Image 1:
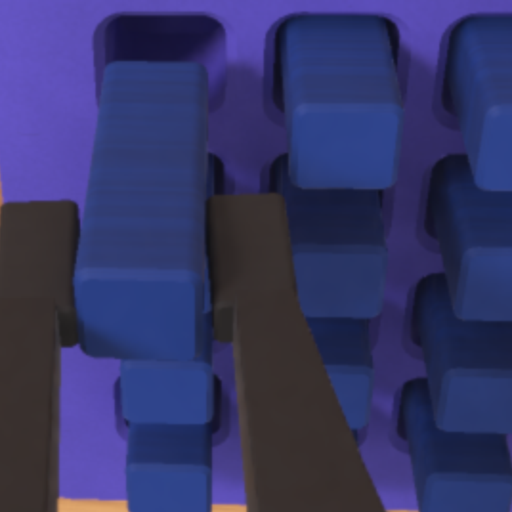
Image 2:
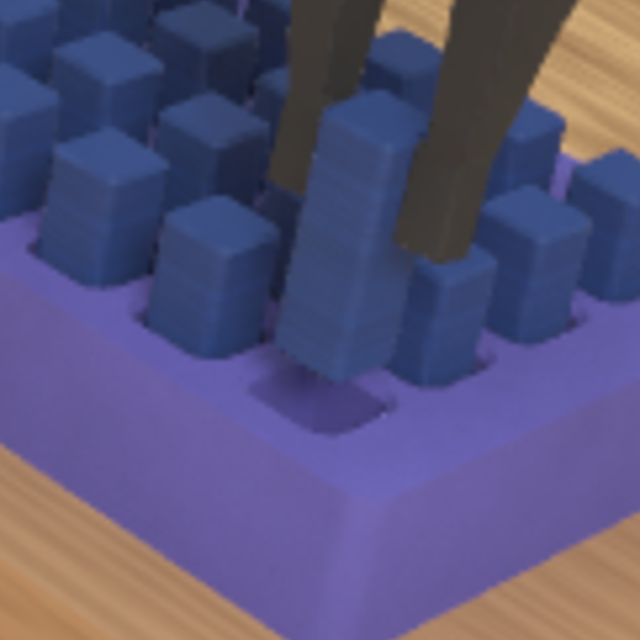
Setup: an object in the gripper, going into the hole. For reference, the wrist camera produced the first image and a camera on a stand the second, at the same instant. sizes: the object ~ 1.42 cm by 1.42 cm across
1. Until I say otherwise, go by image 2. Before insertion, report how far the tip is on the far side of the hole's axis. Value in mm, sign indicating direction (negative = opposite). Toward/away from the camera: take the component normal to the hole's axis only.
-1
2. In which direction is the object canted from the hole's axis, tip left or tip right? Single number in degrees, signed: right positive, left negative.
0
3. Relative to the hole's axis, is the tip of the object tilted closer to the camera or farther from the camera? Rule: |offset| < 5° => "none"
none
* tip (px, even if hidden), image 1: (157, 100)
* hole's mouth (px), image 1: (165, 72)
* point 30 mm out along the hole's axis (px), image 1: (156, 210)
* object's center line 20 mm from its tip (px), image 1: (149, 193)
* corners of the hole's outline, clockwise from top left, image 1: (101, 20), (226, 20), (225, 121), (107, 120)
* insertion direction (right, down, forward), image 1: [0.07, -0.56, 0.83]
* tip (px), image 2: (331, 355)
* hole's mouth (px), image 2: (318, 391)
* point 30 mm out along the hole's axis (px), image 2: (355, 221)
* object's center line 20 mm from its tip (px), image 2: (356, 242)
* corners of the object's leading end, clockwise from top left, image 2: (274, 347), (327, 325), (387, 362), (334, 385)
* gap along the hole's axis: 7 mm
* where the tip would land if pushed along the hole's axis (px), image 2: (322, 394)
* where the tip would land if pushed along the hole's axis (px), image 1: (159, 71)
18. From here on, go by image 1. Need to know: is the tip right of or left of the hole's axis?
left
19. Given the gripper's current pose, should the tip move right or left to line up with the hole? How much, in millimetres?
1 mm right
